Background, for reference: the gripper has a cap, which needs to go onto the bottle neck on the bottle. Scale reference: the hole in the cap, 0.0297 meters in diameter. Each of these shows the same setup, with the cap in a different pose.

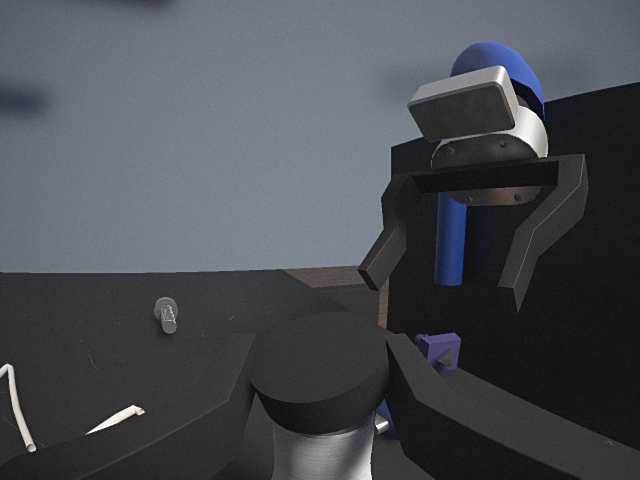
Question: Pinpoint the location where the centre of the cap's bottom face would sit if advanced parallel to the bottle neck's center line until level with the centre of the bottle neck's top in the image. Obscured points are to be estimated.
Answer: (324, 409)

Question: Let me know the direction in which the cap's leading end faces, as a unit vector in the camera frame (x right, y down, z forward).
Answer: [0.22, 0.93, 0.30]

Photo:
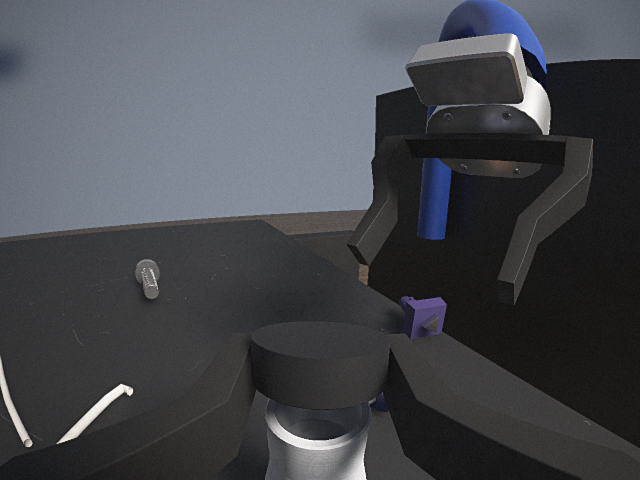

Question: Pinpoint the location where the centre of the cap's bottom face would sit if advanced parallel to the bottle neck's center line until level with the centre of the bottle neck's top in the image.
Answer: (318, 407)

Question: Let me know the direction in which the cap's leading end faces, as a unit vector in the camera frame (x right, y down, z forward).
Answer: [-0.03, 1.00, -0.04]

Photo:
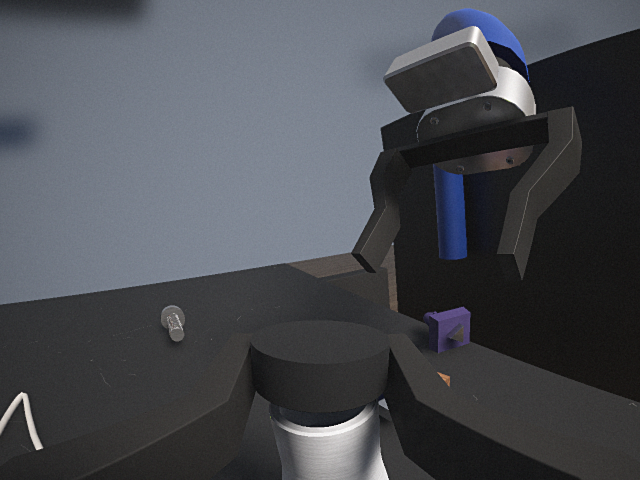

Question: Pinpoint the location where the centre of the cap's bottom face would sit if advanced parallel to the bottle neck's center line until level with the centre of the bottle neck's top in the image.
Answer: (322, 399)

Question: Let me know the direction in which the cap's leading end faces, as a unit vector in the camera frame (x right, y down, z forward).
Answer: [-0.01, 1.00, 0.00]

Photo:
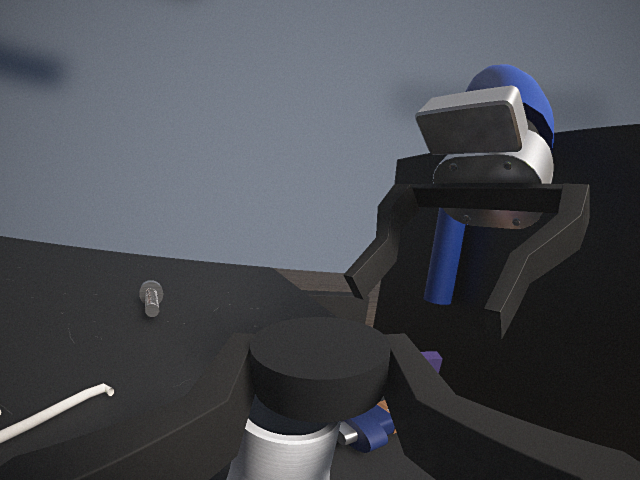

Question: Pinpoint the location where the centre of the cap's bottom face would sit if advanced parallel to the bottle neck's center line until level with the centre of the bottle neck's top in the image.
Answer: (314, 410)

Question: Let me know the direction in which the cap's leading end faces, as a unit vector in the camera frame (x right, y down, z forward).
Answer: [-0.01, 0.99, 0.12]

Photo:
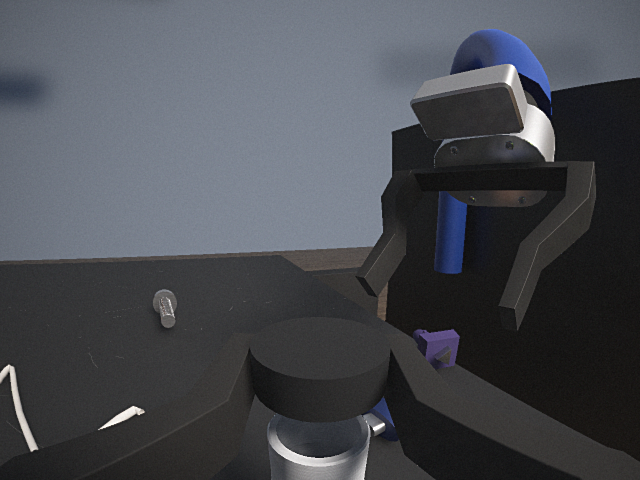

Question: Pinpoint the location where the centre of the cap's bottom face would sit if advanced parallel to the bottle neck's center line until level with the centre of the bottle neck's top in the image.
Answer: (318, 428)

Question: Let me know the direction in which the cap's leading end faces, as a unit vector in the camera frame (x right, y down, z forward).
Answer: [-0.01, 0.99, 0.12]

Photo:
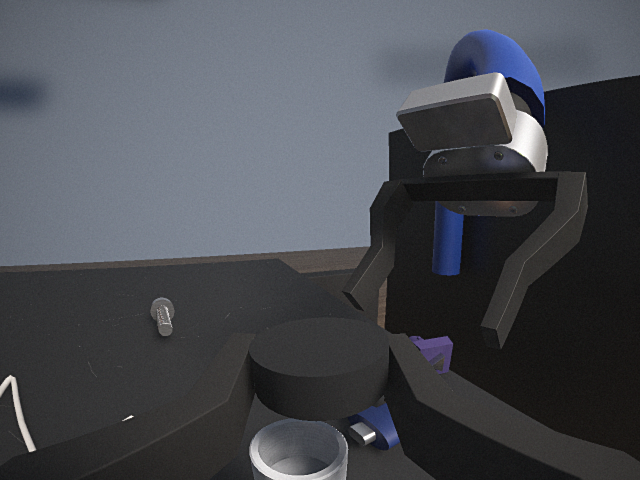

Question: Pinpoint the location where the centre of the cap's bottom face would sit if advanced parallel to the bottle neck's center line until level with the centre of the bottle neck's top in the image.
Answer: (321, 446)

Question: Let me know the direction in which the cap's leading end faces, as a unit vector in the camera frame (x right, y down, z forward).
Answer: [0.05, 0.99, 0.10]

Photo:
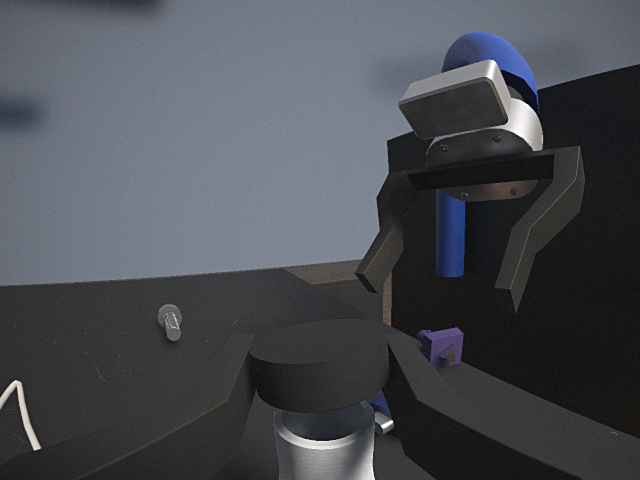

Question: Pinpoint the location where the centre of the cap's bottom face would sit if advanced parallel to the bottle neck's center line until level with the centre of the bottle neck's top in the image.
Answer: (324, 422)

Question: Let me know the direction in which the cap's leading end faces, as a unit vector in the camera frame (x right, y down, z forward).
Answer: [0.14, 0.99, -0.02]

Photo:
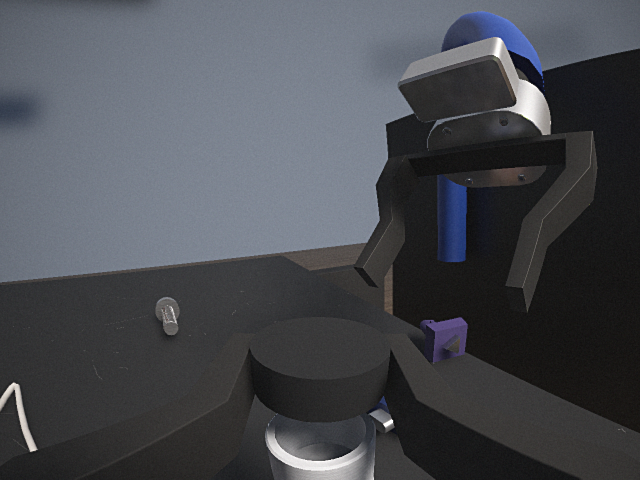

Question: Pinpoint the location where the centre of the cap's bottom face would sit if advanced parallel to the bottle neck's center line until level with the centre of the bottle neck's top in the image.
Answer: (322, 417)

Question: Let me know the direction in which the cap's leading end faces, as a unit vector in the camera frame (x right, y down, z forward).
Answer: [-0.01, 0.99, 0.12]
